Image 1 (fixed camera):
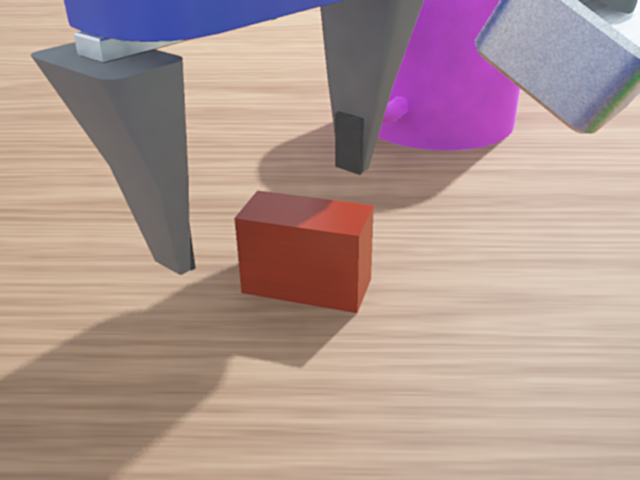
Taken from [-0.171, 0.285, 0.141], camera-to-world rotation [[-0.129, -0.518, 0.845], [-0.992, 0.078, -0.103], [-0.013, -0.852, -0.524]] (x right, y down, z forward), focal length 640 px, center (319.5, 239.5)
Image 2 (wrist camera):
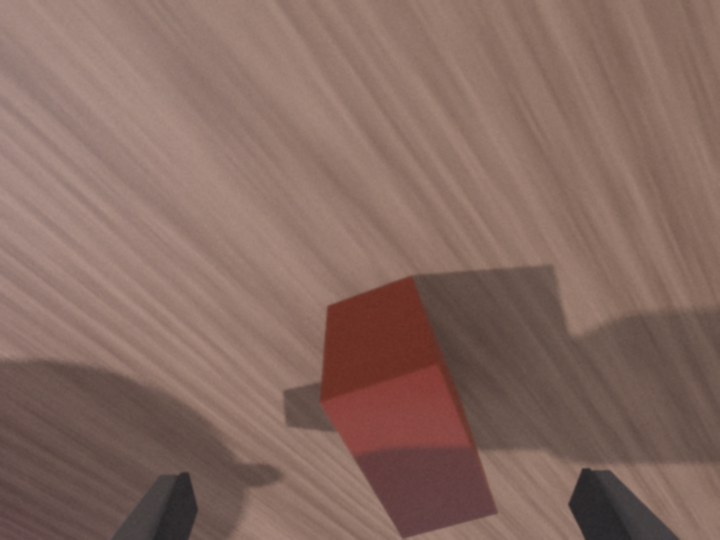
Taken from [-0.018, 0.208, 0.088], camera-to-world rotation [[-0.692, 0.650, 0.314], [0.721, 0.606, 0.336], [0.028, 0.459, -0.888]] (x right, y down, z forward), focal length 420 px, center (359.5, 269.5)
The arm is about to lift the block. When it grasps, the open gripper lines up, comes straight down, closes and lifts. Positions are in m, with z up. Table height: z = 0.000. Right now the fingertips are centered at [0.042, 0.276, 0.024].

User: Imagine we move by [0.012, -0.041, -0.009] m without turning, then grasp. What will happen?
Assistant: A finger hits the block on the way in.
